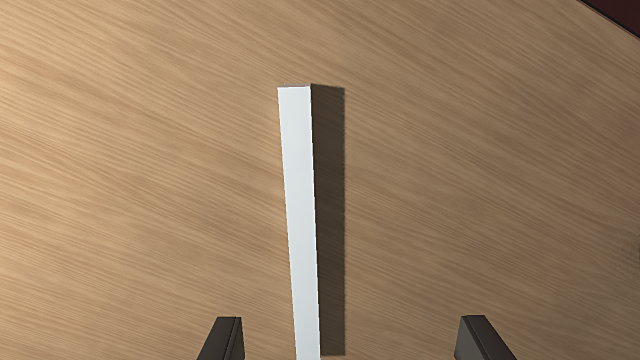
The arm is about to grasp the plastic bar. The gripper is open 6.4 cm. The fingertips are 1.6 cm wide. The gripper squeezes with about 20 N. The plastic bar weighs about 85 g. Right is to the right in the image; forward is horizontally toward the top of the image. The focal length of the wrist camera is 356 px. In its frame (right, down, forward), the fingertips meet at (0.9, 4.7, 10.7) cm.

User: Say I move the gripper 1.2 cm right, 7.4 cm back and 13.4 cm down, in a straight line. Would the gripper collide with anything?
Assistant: No.

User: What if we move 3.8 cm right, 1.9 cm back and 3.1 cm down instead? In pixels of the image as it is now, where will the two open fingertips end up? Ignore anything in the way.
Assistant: (356, 312) and (515, 311)

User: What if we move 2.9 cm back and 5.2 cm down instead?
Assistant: (269, 299) and (407, 298)
